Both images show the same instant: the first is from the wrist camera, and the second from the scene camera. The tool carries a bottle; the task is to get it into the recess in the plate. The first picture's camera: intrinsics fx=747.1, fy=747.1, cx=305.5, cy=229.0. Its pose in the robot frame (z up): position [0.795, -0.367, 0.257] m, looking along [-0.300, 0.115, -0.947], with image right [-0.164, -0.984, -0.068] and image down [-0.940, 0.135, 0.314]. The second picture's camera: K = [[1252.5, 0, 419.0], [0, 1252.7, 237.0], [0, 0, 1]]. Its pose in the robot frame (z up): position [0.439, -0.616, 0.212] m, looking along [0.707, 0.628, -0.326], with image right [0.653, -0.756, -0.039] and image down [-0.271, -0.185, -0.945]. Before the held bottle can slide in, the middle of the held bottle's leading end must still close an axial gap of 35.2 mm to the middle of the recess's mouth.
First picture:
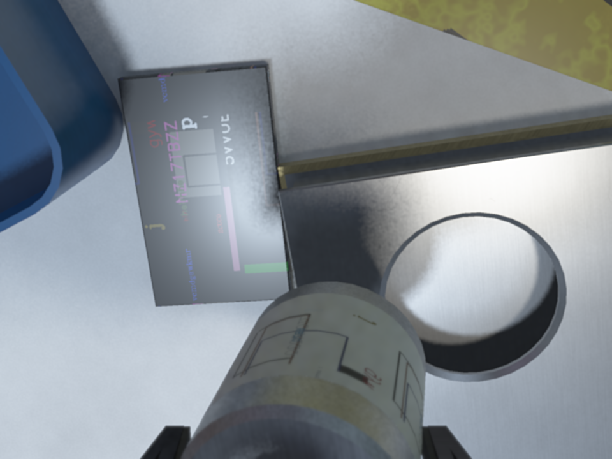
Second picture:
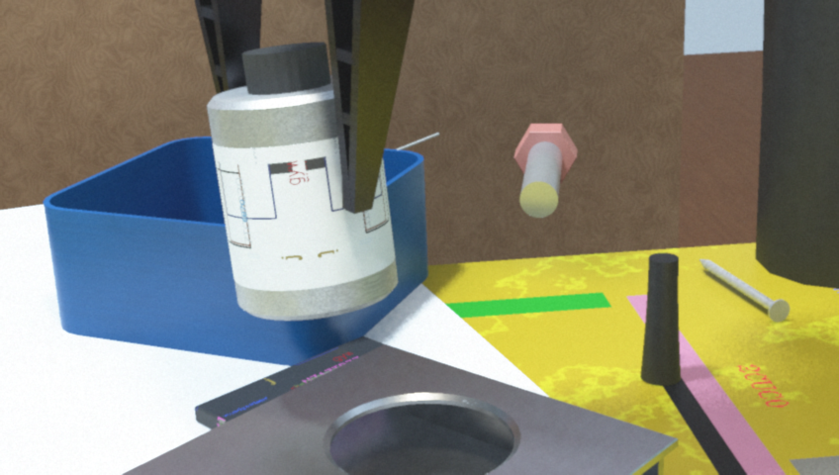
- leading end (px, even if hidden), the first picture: (336, 361)
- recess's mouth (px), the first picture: (472, 300)
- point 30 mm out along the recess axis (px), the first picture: (486, 342)
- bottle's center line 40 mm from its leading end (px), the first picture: (312, 442)
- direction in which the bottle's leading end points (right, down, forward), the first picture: [0.18, -0.32, 0.93]
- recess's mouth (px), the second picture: (421, 437)
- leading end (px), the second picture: (319, 296)
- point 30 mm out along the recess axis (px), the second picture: (417, 346)
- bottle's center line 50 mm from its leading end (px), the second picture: (297, 141)
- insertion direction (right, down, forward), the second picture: [0.04, 0.94, 0.33]
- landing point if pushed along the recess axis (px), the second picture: (326, 396)
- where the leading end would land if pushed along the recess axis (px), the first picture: (339, 310)

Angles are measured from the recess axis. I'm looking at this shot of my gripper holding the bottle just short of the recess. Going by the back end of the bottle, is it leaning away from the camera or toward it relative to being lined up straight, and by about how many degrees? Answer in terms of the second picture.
Away from the camera, 5°

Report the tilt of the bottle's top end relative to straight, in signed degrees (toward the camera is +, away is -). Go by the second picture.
-5°

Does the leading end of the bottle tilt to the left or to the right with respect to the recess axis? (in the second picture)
right

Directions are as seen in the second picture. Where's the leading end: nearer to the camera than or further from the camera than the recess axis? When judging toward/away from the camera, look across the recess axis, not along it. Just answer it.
further

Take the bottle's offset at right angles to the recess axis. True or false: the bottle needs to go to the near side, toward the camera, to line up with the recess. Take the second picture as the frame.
True
